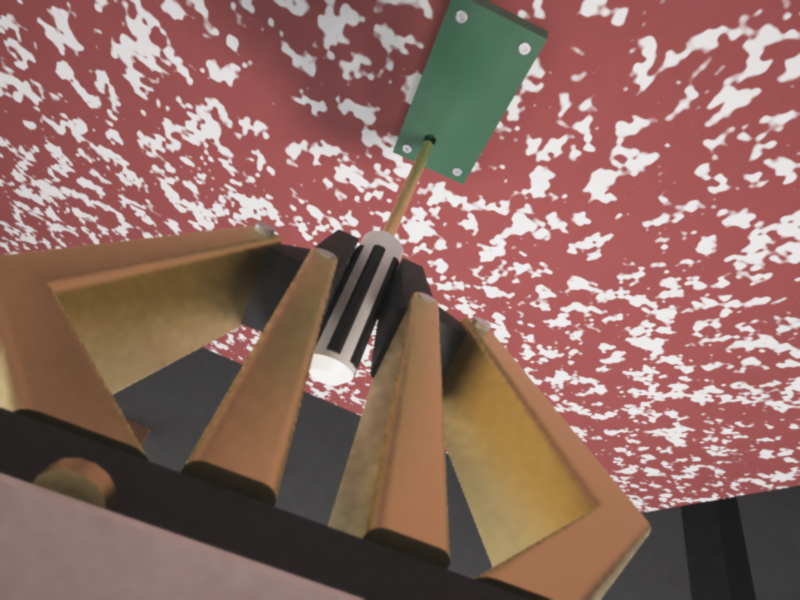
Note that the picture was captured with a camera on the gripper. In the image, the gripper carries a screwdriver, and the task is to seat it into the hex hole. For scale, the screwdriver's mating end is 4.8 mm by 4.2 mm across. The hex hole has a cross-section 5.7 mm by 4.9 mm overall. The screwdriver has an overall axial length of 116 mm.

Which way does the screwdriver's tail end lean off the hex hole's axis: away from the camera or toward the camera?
Away
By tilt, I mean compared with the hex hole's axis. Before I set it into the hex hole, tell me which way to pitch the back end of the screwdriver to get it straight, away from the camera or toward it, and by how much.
Toward the camera by 3.5°
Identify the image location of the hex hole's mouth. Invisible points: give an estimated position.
[429, 140]
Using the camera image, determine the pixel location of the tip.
[428, 144]
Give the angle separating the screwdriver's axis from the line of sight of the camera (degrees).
37.4 degrees
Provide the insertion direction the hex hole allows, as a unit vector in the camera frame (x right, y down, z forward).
[0.25, -0.75, 0.61]
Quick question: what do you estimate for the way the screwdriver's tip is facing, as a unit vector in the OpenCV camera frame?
[0.29, -0.77, 0.56]
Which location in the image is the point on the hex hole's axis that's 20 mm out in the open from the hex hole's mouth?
[419, 166]
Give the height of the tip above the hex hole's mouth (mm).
2 mm
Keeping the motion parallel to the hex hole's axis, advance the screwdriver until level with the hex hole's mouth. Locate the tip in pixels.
[429, 141]
